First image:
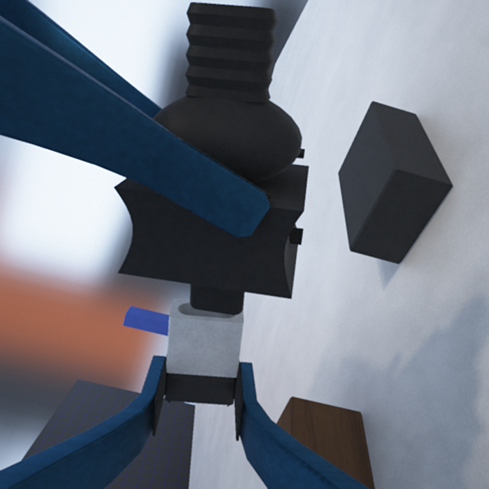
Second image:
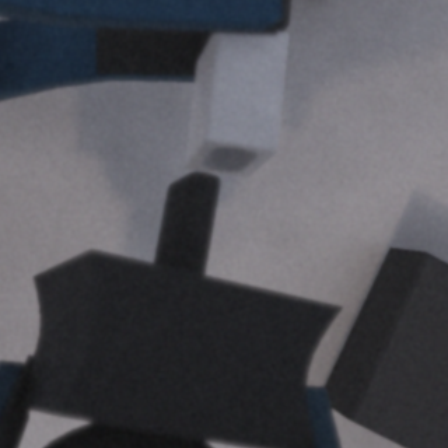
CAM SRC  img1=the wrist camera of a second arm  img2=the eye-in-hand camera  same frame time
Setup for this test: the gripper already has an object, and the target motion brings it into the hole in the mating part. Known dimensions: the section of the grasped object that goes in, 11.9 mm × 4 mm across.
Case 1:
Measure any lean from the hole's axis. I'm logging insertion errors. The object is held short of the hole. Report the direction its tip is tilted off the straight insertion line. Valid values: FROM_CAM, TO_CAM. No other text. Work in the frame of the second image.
FROM_CAM
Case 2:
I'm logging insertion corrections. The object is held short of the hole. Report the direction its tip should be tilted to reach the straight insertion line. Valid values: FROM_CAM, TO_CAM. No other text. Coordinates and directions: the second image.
TO_CAM
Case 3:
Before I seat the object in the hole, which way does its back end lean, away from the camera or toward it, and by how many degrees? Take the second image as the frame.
Toward the camera, by 3 degrees.
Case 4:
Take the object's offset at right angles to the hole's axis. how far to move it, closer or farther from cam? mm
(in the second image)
closer, 1.2 mm
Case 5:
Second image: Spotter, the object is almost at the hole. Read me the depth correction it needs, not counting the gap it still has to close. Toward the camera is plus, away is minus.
+1.2 mm
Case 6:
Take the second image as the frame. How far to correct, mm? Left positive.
-3.9 mm
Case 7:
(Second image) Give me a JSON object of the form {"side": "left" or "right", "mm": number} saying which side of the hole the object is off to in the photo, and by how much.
{"side": "left", "mm": 3.9}
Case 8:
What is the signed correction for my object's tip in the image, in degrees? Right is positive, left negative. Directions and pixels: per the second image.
-3°
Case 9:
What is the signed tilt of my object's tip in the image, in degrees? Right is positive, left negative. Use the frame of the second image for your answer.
3°
